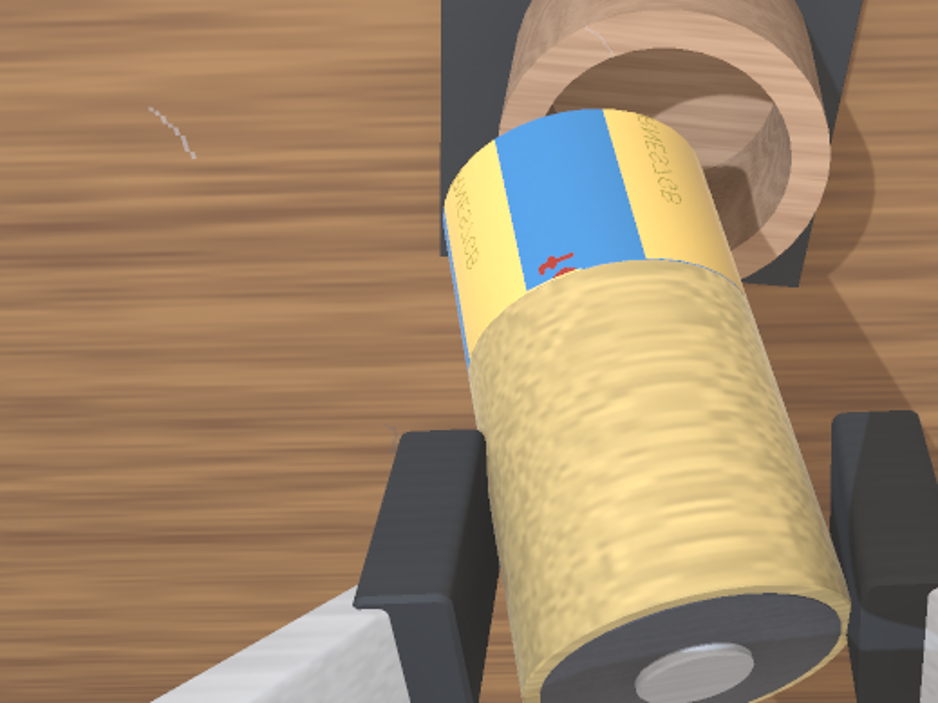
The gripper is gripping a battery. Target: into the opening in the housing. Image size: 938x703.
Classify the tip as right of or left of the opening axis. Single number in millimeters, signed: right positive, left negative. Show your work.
Tip at (574,204), opening at (663,164)
Gap along the axis ≈ 8.7 mm
Pushed straight in, it lands at (578,168)
Its miss has a component of 84.7 px left
Scale that way ≈ 7.66 px/mm
Offset = 84.7 / 7.66 = 11.1 mm
Answer: -11.1

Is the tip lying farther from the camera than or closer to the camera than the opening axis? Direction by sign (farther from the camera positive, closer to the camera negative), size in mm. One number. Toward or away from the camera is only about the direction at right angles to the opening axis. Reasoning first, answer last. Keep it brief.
Tip at (574,204), opening at (663,164)
Gap along the axis ≈ 8.7 mm
Pushed straight in, it lands at (578,168)
Its miss has a component of 7.8 px farther from the camera
Scale that way ≈ 6.53 px/mm
Offset = 7.8 / 6.53 = 1.2 mm
Answer: 1.2

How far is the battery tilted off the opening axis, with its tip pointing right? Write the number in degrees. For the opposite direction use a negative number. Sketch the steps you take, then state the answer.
Tip at (574,204)
50 mm back along its center line: (666,564)
If it were straight, that would be at (546,502)
The difference has a component of 123.6 px right
At about 10.28 px/mm, that's 123.6 / 10.28 = 12.0 mm
Its back end leans asin(12.0 / 50) = 14° that way, so its tip points left
Answer: -14

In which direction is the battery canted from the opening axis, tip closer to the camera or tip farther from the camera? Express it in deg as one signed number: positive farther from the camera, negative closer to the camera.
-14
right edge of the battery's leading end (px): (701,188)
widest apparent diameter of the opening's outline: 255 px
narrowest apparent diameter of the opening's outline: 218 px
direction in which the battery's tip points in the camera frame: [-0.22, -0.77, 0.60]
